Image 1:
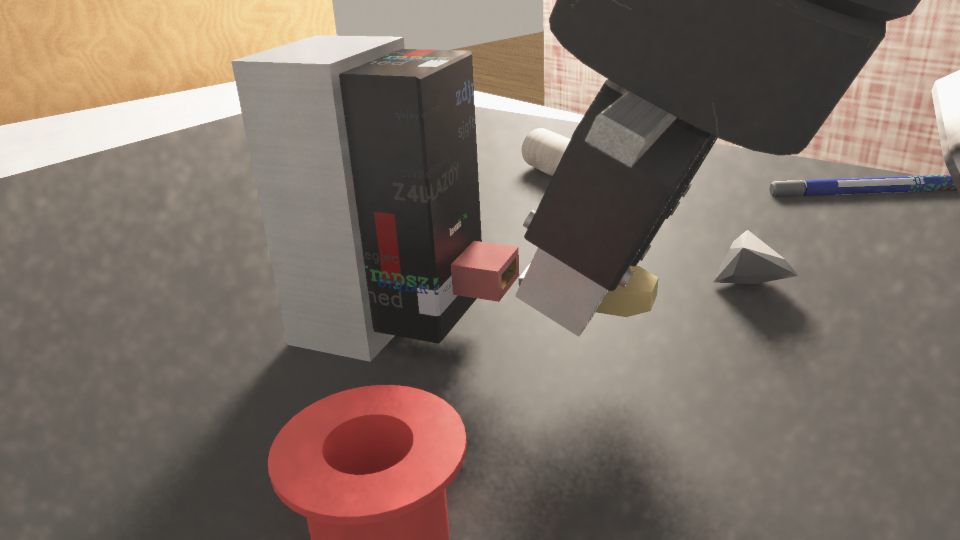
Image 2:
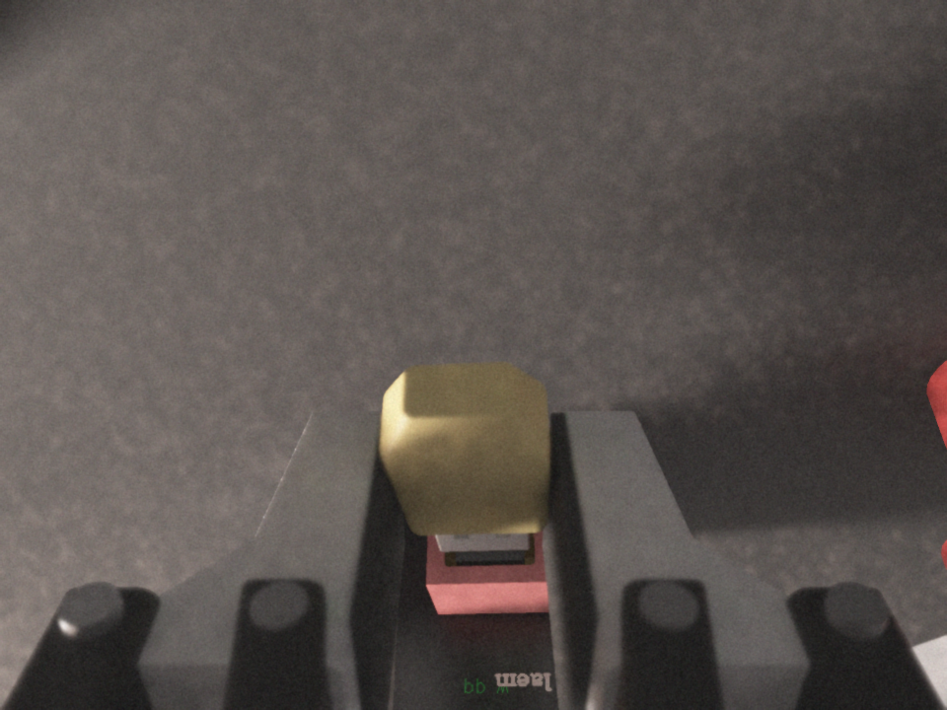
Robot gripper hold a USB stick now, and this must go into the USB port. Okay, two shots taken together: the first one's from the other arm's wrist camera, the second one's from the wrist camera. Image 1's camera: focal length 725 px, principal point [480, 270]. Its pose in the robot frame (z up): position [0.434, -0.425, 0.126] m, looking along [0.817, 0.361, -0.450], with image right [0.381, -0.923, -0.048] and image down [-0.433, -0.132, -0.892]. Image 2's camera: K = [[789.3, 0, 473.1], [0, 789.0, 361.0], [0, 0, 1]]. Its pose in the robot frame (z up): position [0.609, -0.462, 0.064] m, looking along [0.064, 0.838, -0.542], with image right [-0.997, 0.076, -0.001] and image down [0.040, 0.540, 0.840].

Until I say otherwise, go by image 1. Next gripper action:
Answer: It's lined up and straight, so guide it straight in.
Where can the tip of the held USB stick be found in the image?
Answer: [525, 275]
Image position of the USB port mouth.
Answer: [509, 273]
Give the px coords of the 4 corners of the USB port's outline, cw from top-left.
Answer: [516, 257], [516, 272], [501, 290], [501, 275]
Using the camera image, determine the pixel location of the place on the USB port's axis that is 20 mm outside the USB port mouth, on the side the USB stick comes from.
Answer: [573, 282]
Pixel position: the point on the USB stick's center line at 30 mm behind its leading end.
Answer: [625, 289]
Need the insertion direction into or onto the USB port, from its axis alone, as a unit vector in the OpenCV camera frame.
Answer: [-0.92, -0.13, 0.36]
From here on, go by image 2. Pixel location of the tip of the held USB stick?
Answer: [484, 535]
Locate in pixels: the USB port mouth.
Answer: [489, 547]
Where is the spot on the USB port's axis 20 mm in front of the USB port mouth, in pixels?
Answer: [479, 490]
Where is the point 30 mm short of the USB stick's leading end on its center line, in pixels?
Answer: [466, 430]
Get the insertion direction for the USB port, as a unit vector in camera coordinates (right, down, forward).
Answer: [0.08, 0.54, 0.84]
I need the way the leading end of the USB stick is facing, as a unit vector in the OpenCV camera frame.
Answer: [0.08, 0.54, 0.84]
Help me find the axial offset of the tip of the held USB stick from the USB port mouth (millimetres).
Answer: 5.0 mm
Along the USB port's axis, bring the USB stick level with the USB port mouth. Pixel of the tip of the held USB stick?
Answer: [487, 547]
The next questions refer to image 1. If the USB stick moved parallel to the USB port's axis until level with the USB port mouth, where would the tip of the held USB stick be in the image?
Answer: [509, 273]
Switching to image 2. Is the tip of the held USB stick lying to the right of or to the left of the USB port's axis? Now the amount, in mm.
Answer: Left, 0.3 mm
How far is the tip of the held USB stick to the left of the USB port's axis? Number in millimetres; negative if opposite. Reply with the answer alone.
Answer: +0.3
